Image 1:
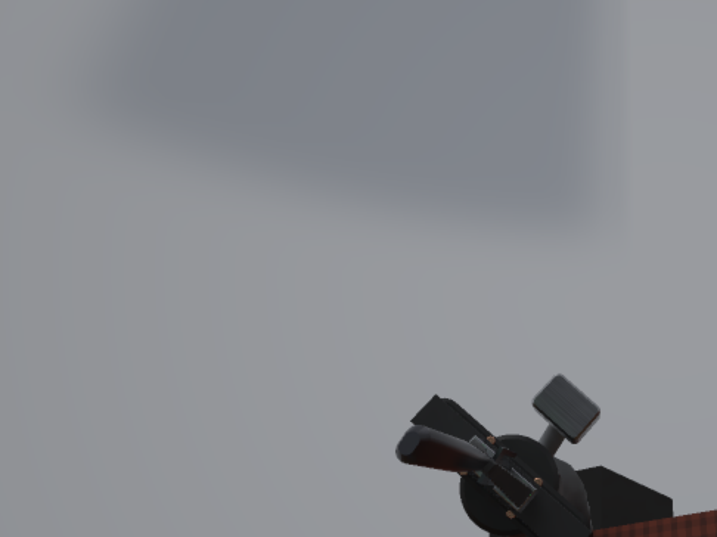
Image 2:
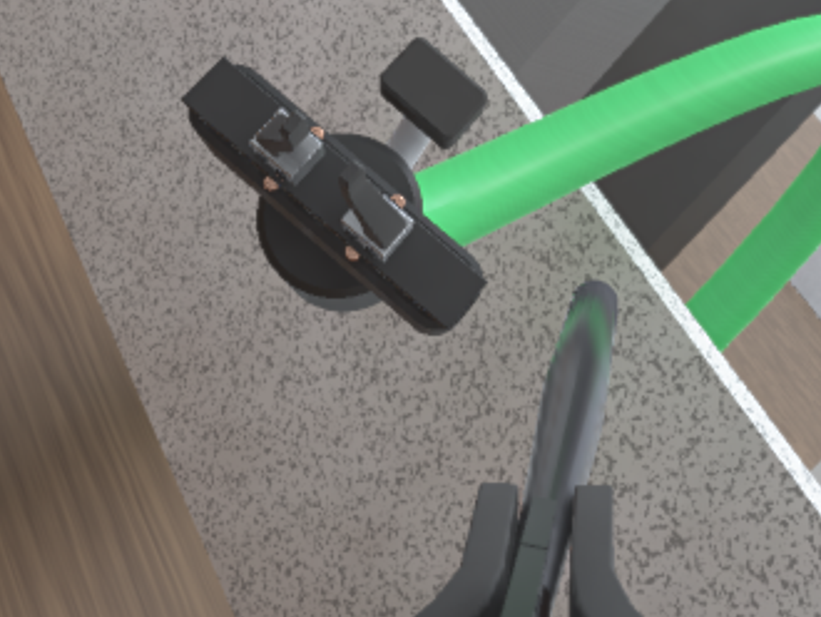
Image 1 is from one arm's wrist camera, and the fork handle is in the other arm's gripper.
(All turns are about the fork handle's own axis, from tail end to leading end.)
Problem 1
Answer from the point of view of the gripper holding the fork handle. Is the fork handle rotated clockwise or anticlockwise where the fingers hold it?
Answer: clockwise
